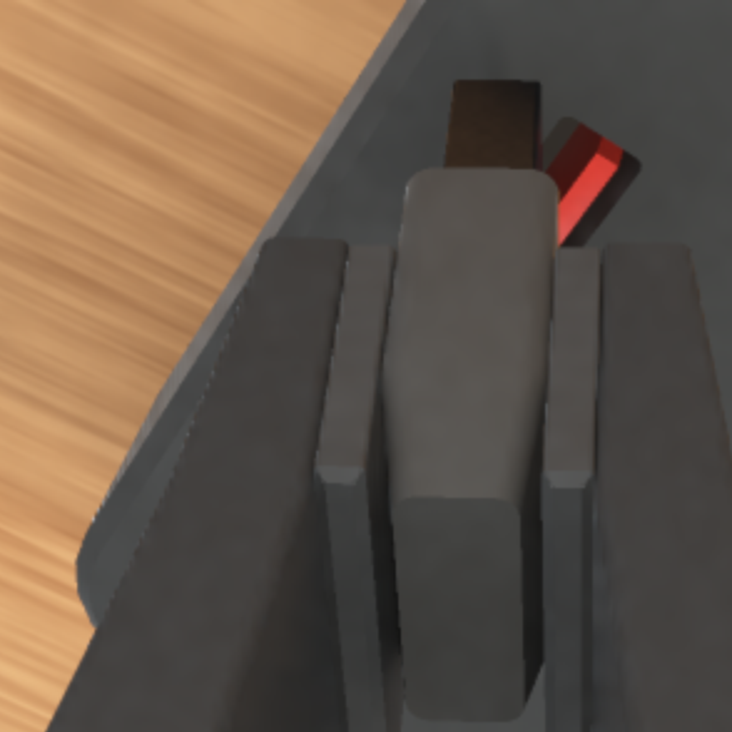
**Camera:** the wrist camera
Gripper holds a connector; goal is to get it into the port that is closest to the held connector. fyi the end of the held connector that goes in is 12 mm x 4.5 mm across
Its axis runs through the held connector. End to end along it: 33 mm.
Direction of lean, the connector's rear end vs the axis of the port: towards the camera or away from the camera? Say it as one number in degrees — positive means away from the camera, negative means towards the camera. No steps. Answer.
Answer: +2
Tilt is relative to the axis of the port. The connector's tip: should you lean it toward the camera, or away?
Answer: away
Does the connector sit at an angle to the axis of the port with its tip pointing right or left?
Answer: left
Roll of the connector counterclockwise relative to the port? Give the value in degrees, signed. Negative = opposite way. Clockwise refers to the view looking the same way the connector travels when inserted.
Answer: +31
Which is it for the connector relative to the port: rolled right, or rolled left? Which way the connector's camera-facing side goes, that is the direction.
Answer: left
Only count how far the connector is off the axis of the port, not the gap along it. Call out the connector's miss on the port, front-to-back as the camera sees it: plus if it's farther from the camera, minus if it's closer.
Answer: -2.9 mm
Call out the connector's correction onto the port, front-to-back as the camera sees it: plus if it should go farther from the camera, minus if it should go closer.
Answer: +2.9 mm
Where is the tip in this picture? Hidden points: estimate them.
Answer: (500, 175)
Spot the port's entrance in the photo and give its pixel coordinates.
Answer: (544, 221)
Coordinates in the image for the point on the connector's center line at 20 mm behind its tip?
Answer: (477, 424)
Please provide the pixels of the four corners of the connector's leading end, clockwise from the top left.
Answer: (453, 76), (541, 77), (543, 267), (461, 266)
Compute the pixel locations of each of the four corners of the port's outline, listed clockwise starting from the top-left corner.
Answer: (564, 112), (646, 163), (525, 323), (447, 276)
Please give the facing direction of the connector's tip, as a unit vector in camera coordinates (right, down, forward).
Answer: [0.05, -0.71, 0.71]
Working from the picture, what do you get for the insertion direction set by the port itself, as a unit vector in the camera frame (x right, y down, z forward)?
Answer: [0.19, -0.63, 0.75]
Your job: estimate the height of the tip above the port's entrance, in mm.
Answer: 1.8
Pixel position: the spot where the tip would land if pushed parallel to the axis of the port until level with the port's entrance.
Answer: (506, 158)
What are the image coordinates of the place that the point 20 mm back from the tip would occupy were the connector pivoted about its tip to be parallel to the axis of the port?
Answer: (417, 391)
